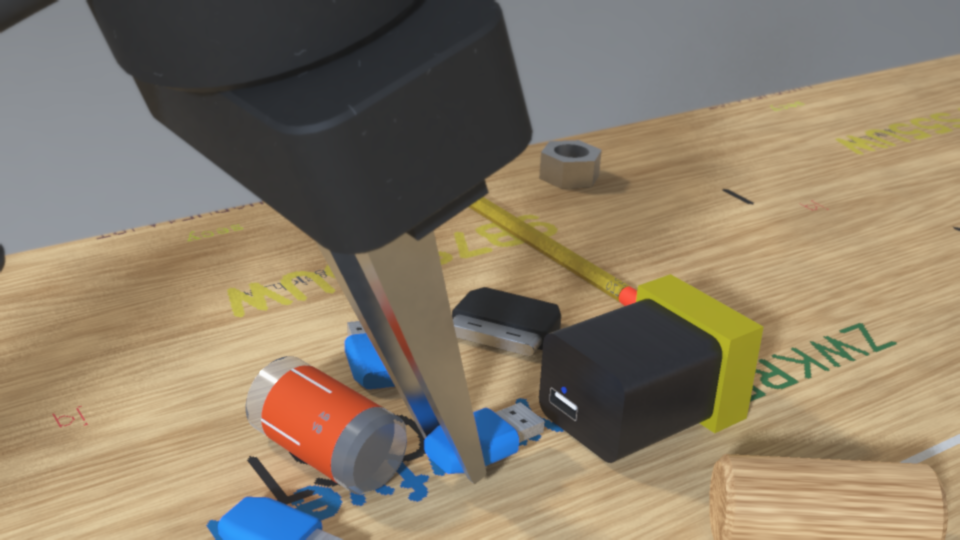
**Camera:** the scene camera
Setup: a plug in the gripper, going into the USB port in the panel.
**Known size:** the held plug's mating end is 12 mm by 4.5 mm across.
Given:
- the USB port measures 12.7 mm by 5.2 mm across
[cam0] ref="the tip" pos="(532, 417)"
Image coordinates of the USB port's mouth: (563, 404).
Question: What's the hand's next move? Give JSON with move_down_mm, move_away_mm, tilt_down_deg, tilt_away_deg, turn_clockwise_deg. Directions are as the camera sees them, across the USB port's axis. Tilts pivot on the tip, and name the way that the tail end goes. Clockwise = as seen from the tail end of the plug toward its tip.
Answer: {"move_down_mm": -0.1, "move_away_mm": 0.1, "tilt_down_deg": 0, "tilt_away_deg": 0, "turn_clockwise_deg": 0}
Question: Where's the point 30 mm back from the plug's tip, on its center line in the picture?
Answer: (453, 449)
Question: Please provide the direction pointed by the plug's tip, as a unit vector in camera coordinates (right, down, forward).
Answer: [0.80, -0.25, 0.55]
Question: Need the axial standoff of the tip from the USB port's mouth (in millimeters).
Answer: 13 mm
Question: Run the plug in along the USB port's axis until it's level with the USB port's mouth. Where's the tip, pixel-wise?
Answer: (563, 404)
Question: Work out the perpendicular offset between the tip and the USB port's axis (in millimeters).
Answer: 0 mm
